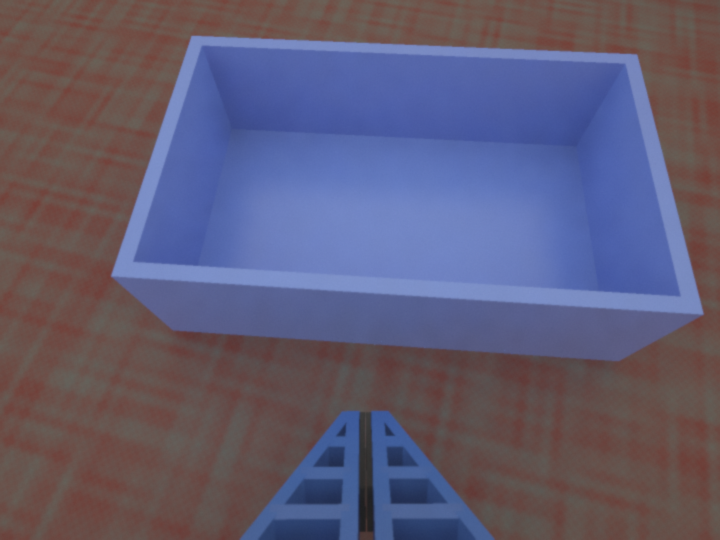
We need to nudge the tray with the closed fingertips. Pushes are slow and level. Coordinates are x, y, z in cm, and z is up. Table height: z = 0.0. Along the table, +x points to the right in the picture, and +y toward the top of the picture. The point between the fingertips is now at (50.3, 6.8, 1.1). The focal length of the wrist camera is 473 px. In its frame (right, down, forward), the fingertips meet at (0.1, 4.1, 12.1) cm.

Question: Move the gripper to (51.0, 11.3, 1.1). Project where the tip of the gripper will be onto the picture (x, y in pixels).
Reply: (386, 273)

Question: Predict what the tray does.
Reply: It slides along with almost no turn.
